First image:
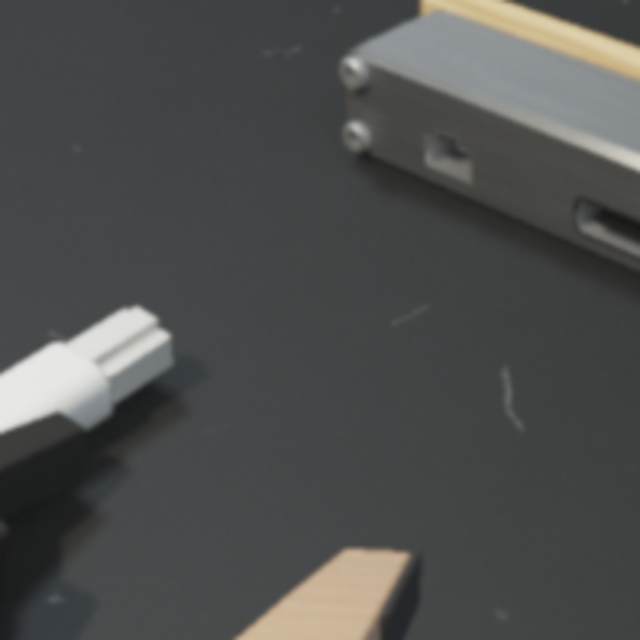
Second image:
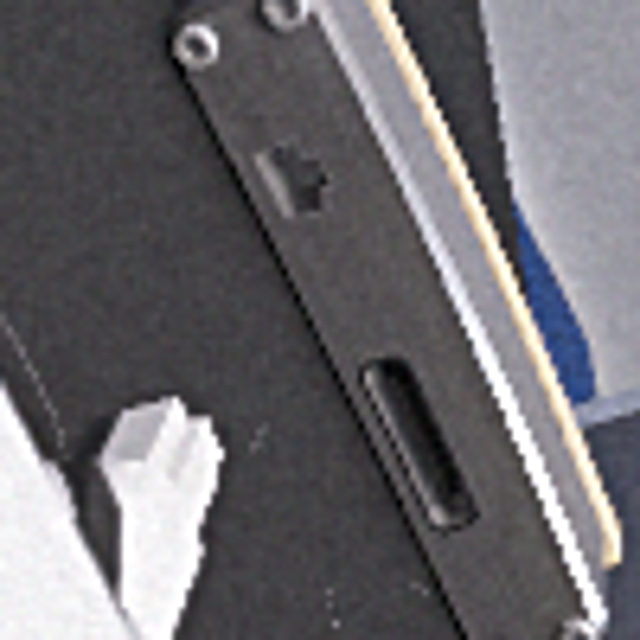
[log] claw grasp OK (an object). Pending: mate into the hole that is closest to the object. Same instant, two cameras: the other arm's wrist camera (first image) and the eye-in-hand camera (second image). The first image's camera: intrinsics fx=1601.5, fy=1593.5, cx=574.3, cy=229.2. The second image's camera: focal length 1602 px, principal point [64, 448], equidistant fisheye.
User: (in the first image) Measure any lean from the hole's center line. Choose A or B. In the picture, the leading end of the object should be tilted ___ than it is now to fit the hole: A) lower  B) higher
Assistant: A
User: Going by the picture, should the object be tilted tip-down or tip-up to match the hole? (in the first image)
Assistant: tip-down
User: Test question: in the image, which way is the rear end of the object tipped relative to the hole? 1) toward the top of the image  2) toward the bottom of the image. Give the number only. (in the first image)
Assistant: 2
